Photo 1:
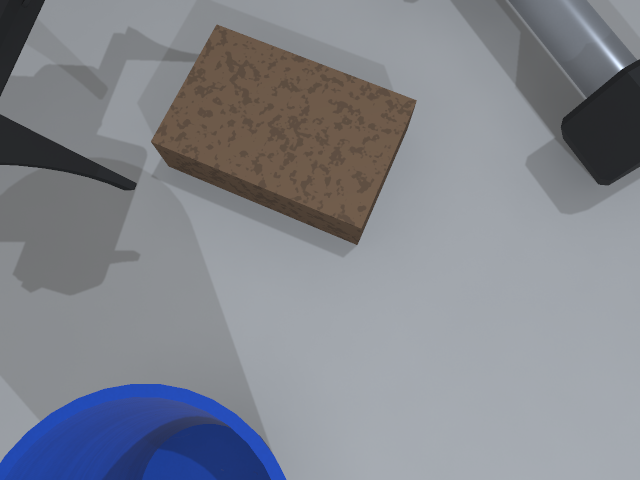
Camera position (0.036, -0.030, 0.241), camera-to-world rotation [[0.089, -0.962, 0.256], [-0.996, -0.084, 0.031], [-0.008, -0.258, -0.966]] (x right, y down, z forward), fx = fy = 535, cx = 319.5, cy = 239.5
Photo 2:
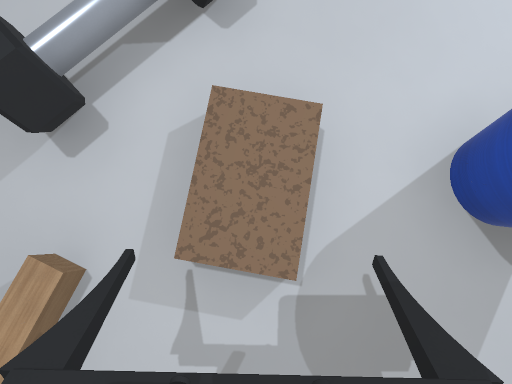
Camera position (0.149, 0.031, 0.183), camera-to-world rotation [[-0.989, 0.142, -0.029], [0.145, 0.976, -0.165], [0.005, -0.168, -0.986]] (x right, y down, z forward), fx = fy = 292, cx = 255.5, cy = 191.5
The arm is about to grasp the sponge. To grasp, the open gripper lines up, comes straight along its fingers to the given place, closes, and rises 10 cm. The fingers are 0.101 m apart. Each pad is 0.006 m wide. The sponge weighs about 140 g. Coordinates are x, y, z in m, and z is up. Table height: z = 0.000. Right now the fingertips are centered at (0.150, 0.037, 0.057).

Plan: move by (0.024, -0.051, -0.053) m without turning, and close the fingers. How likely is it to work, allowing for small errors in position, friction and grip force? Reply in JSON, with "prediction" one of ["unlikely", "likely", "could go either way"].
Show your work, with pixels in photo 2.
Open fingertips: (124, 173) and (284, 177)
Their height above the table: 0.004 m
Way in: a finger hits the sponge at (293, 209).
Answer: {"prediction": "unlikely"}

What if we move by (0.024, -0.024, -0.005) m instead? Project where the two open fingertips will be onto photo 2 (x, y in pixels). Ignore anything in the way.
(80, 207) and (305, 213)

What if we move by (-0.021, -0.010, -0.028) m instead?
(193, 226) and (386, 230)
